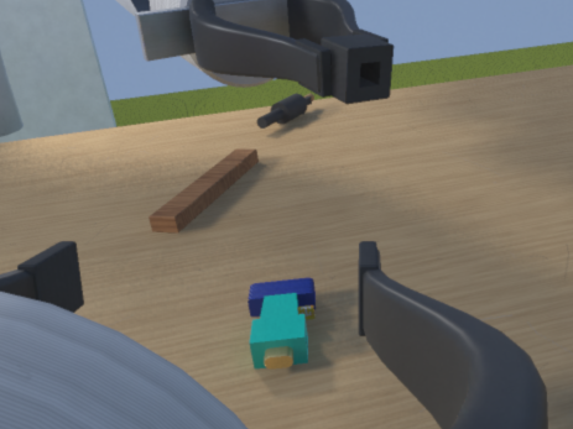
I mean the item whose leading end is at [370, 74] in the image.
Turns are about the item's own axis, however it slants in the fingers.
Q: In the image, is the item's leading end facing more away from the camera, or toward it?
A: Toward

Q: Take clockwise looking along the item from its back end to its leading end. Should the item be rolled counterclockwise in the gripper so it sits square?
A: No

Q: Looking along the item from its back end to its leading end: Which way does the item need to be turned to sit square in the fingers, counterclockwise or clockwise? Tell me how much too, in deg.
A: Clockwise, 4.6°

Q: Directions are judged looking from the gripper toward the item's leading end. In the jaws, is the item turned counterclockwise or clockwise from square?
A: Counterclockwise
